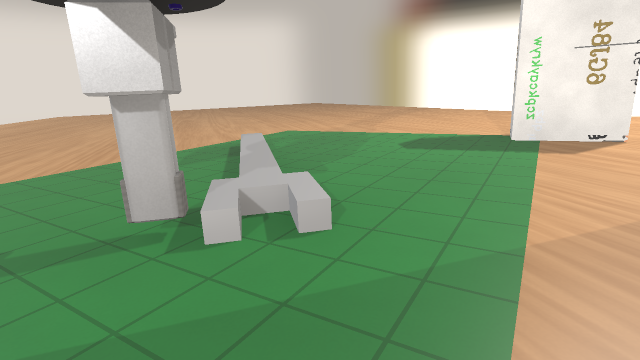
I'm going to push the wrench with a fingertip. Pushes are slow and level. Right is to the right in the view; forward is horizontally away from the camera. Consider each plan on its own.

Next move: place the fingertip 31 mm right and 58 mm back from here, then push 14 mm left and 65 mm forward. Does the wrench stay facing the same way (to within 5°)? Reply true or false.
true

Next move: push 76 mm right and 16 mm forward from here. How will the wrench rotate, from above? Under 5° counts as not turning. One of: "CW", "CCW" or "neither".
CCW

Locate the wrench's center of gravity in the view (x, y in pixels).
(257, 163)

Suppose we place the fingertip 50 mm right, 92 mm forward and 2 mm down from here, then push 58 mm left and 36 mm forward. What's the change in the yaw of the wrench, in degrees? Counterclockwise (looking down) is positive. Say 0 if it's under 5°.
0

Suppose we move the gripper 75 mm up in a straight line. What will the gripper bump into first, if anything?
Nothing

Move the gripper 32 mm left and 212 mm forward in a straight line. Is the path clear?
Yes
